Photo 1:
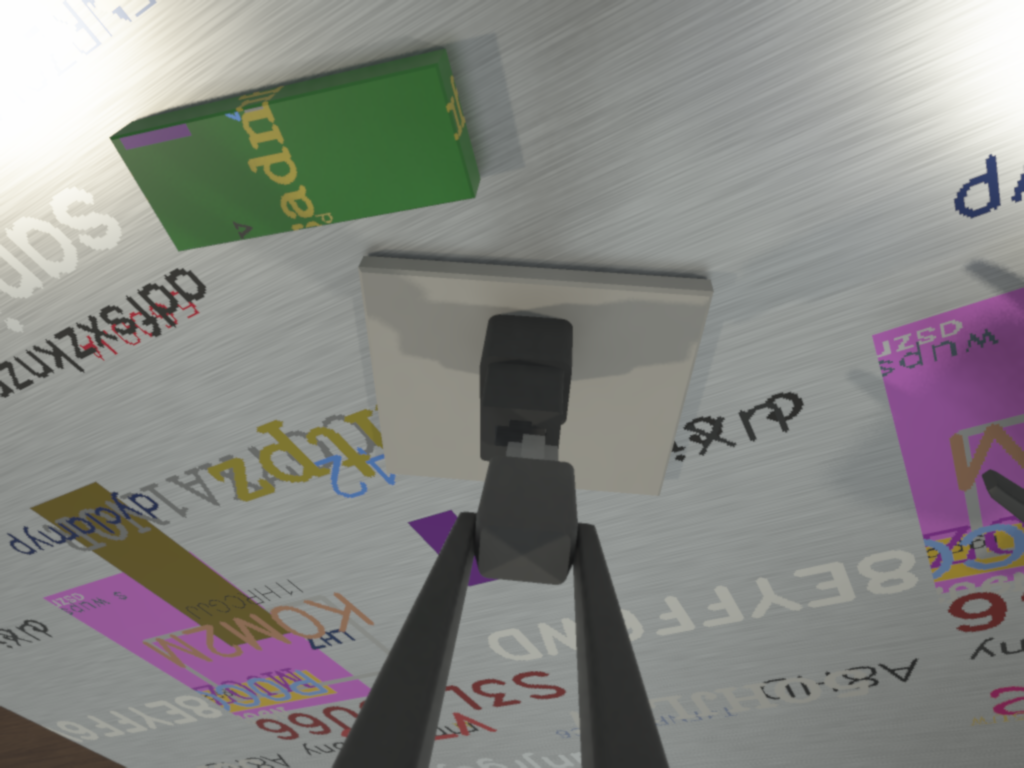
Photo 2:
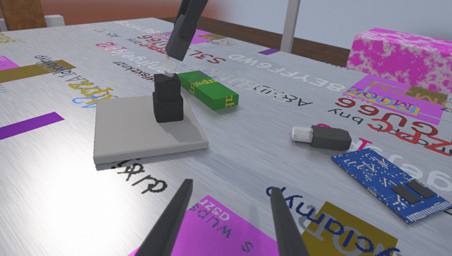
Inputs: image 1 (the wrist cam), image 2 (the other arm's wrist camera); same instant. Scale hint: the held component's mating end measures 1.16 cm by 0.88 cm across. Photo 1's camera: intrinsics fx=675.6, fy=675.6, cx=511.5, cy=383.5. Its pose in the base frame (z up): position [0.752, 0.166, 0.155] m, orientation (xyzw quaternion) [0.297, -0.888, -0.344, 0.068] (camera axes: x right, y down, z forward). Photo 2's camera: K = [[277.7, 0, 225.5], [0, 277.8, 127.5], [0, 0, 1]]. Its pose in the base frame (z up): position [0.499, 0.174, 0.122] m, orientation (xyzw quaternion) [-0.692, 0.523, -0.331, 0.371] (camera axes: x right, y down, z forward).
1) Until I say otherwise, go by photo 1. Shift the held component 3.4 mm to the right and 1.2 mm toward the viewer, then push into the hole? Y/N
No. That move goes the wrong way. Swing the held component's rear end 25° away from the viewer, pivoting on its leading end. Move the held component 3.4 mm to the left and 1.2 mm toward the viewer. Then push it straight in.
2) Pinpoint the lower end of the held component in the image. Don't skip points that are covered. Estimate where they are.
(532, 456)
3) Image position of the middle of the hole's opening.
(519, 437)
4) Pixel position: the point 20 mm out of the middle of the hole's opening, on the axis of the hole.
(512, 503)
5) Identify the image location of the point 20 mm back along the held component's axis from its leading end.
(529, 494)
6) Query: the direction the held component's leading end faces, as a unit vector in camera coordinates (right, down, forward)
[0.06, -0.28, 0.96]
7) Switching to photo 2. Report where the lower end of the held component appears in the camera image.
(165, 73)
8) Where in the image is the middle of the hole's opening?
(166, 77)
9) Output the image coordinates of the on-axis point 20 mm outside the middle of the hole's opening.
(165, 52)
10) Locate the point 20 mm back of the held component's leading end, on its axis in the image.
(176, 49)
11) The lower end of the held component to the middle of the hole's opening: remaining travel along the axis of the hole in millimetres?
4.6 mm
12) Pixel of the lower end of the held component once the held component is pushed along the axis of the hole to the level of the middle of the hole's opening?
(165, 79)
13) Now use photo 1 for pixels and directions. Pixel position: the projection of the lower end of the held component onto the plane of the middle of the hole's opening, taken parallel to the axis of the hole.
(533, 442)
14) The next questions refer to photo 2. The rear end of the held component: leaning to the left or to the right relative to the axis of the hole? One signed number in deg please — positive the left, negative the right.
-24
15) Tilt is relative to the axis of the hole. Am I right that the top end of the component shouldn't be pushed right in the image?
Yes
